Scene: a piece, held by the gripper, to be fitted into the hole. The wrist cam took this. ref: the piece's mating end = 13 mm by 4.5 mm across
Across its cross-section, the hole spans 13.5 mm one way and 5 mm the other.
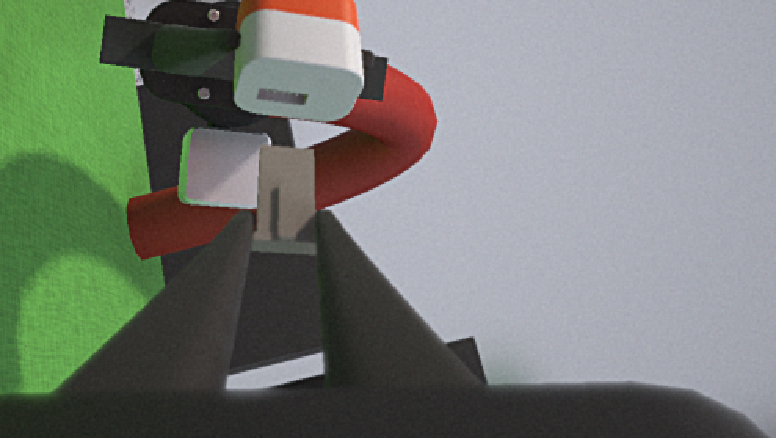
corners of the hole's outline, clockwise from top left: (259, 88), (308, 94), (304, 105), (255, 99)
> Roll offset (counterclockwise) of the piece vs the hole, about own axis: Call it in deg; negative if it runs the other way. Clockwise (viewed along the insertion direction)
6
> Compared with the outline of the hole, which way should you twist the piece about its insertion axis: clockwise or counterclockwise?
Twist it clockwise.
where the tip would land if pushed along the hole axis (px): (285, 86)
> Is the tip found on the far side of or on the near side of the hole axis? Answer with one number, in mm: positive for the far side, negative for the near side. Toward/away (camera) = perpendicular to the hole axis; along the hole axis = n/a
-4.5
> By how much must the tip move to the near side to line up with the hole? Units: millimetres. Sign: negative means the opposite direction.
-4.5
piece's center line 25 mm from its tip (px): (285, 239)
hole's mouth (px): (282, 97)
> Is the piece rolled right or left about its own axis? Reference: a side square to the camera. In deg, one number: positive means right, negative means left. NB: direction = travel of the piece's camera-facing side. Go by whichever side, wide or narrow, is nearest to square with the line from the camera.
7
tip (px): (286, 151)
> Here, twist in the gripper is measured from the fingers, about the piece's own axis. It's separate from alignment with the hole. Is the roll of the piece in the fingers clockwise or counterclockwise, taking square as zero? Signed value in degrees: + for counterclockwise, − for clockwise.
-8
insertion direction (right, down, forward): [-0.05, -0.81, 0.59]
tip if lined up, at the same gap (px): (282, 161)
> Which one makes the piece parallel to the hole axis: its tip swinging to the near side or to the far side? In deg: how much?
near side, 6°
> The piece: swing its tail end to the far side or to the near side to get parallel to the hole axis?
far side
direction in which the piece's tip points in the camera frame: [-0.03, -0.74, 0.67]
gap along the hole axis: 20.5 mm
